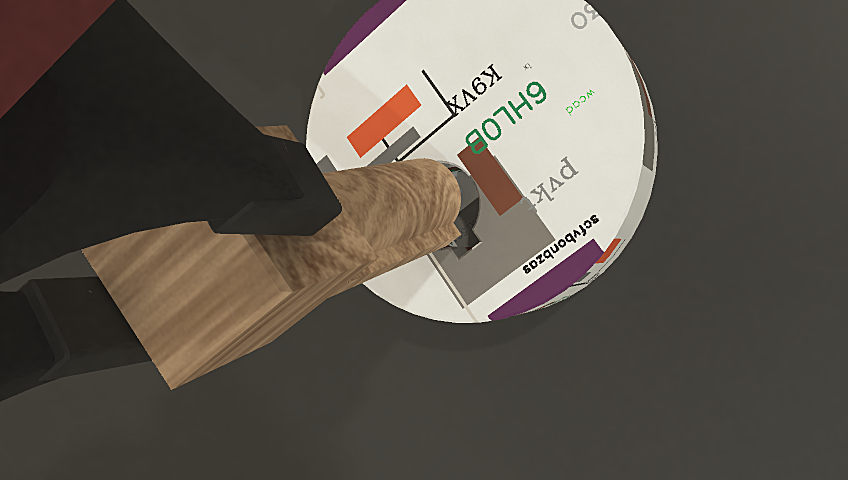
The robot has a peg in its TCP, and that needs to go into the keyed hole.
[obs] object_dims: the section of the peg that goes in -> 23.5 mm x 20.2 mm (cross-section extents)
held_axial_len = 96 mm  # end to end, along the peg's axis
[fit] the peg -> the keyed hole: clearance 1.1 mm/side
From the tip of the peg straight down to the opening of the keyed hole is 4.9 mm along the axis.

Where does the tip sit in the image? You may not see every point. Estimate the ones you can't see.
(423, 197)
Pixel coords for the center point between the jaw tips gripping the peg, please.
(225, 256)
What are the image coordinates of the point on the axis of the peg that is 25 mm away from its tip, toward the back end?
(381, 209)
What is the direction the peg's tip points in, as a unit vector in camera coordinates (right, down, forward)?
[0.39, -0.15, 0.91]
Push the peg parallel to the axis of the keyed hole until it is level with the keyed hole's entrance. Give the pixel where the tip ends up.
(431, 198)
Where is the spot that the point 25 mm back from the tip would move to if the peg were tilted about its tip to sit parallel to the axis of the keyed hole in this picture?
(381, 191)
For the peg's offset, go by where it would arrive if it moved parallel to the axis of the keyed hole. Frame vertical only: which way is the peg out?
Toward the top
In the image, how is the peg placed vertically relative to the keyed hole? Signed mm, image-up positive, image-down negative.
+1.4 mm
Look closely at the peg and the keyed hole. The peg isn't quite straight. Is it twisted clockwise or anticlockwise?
clockwise
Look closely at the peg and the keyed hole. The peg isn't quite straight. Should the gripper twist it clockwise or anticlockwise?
anticlockwise
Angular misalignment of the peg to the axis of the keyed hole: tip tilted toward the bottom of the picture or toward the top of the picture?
Up
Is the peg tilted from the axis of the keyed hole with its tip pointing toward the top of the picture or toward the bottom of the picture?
Up
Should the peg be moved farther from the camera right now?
No
